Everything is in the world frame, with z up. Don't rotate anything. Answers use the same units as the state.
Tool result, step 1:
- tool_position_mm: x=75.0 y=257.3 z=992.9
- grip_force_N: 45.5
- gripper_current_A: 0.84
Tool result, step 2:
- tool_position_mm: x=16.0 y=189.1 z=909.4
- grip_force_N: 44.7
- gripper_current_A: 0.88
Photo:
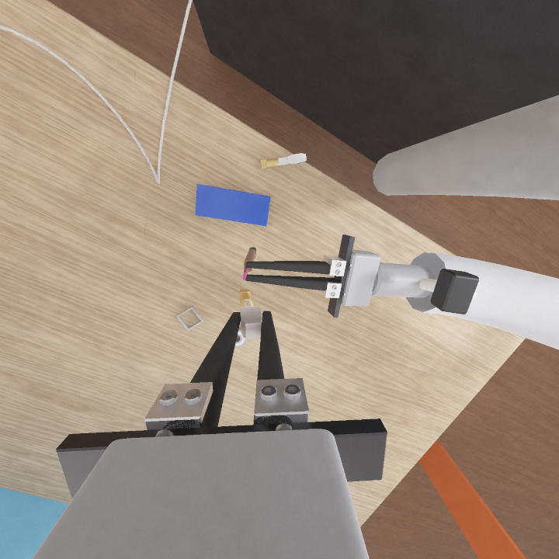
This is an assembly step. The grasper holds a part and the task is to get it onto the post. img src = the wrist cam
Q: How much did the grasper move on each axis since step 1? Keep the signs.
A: x=-59.0 y=-68.2 z=-83.5
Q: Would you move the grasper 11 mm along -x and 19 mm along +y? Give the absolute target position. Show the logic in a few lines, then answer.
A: Now at x=16.0 y=189.1 z=909.4
Move by x=-11.0 y=19.0 z=0.0
x: 16.0 - 11.0 = 5.0
y: 189.1 + 19.0 = 208.1
z: 909.4 + 0.0 = 909.4
Answer: x=5.0 y=208.1 z=909.4
